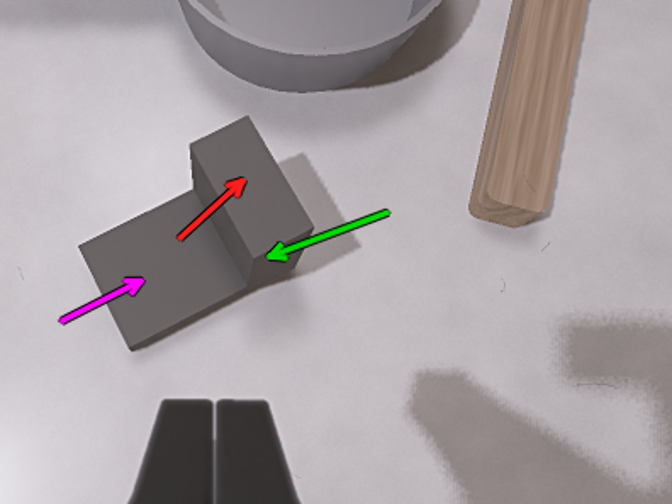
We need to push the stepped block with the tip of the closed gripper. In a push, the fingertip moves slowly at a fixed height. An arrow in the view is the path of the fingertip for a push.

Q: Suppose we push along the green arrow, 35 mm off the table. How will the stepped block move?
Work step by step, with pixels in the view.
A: The push goes from (386, 212) to (270, 256).
In the view, it goes mostly left.
The center of mass is at (216, 232). Projected to the push's height, it's at (216, 224).
The push's line passes below the center of mass.
Pushing left, below the center of mass, turns it clockwise.
Answer: It slides, and turns clockwise by about 25° (seen from above).
